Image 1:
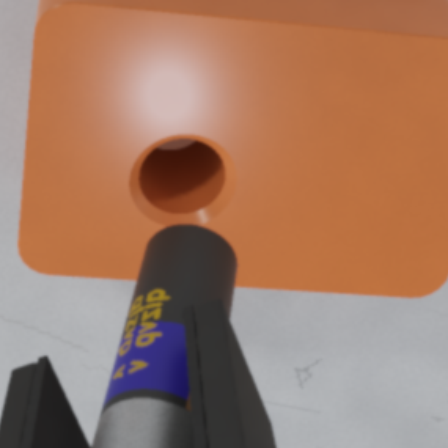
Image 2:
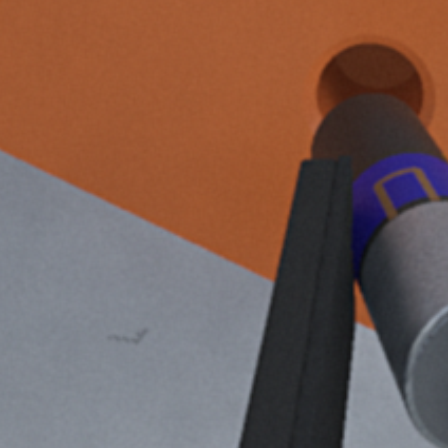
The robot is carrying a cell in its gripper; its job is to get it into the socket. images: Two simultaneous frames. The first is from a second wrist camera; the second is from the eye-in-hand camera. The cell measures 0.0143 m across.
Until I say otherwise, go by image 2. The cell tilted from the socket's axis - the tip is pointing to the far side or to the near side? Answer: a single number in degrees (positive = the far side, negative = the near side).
4
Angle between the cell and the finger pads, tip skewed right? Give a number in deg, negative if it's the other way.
-15
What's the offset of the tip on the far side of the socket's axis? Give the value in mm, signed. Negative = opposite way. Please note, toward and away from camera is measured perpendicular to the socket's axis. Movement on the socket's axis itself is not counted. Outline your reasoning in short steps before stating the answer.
Image 2: tip at (367, 148), socket at (369, 99)
Image 1: tip at (191, 258), socket at (183, 182)
Let g be the gap along the axis, d the offset away from image 2's camera, and s the offset to the right in image 2
s ≈ 0.9 mm
In image 2 it looks 5.9 mm out along the axis: 0.36 g + 0.93 d - 0.01 s = 5.9
In image 1 it looks 11.6 mm out along the axis: 0.52 g - 0.85 d + 0.01 s = 11.6
Solving: g = 20.0 mm, d = -1.4 mm
So: -1.4
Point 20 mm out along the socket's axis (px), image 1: (195, 250)
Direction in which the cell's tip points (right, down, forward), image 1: [0.18, -0.50, 0.85]
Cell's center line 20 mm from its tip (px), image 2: (405, 218)
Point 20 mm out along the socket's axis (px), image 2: (358, 157)
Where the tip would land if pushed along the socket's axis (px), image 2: (377, 91)
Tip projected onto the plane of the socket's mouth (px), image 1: (179, 189)
